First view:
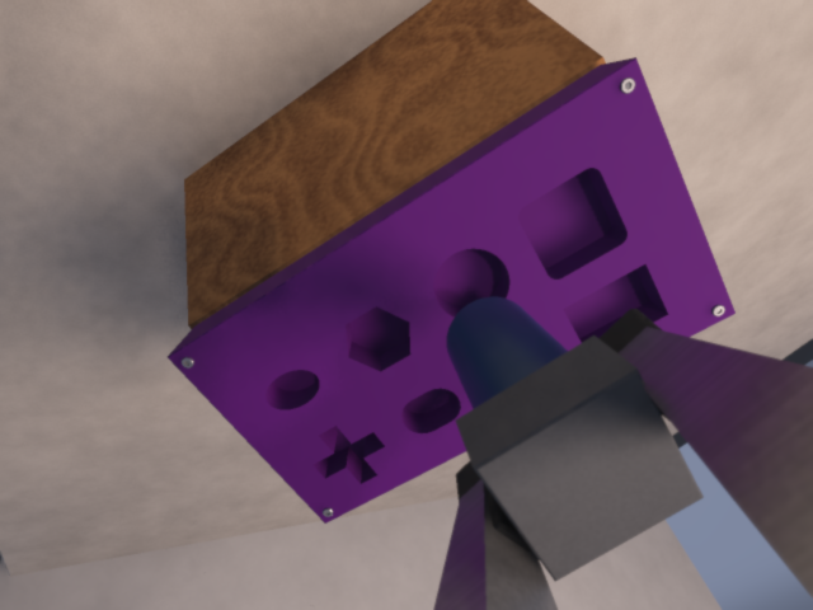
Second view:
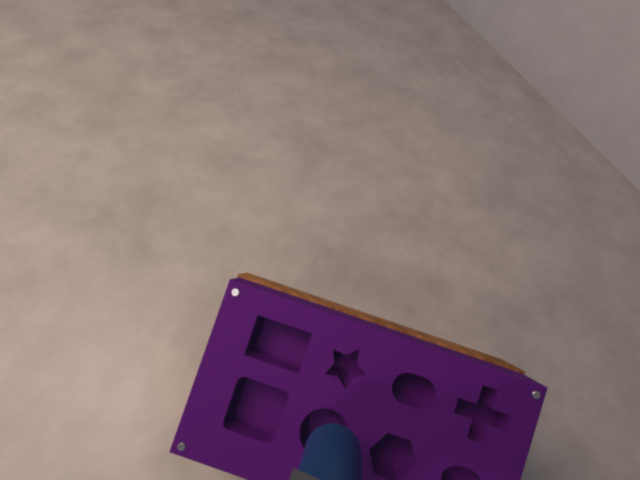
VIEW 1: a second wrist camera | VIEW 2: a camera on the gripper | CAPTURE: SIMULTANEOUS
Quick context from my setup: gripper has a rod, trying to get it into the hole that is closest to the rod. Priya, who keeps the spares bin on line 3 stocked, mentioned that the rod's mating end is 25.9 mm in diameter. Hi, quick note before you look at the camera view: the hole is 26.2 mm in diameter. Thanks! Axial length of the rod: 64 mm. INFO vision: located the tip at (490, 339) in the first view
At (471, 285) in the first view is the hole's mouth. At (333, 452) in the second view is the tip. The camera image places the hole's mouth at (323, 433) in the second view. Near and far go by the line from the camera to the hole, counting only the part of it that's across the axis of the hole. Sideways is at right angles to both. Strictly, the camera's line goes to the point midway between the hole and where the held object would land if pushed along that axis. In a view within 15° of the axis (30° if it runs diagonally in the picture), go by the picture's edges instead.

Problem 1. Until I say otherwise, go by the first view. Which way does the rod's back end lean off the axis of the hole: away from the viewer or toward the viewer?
Toward
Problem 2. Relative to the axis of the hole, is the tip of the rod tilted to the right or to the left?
Left
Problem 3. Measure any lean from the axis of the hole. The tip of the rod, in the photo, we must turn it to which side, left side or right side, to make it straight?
right
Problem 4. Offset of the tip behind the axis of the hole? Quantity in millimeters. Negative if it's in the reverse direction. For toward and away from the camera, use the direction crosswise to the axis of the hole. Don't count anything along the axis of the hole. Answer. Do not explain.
5.9
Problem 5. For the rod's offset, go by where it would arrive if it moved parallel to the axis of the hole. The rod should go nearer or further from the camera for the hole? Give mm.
Nearer, 5.9 mm.
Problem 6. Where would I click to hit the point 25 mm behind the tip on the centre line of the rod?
(517, 377)
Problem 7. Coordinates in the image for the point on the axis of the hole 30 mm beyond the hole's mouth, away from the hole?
(488, 322)
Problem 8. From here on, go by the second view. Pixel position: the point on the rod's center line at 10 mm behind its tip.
(331, 464)
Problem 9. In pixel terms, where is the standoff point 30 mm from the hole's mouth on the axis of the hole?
(324, 464)
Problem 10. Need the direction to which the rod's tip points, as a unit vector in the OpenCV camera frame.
[0.11, 0.06, 0.99]
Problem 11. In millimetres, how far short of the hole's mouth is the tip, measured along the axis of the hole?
29.2 mm
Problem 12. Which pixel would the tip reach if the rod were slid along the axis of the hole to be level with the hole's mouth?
(331, 424)
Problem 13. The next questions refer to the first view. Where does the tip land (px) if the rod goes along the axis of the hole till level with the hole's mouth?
(474, 301)
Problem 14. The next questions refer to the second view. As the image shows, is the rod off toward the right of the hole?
Yes
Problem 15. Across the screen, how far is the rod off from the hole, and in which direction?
4.1 mm to the right
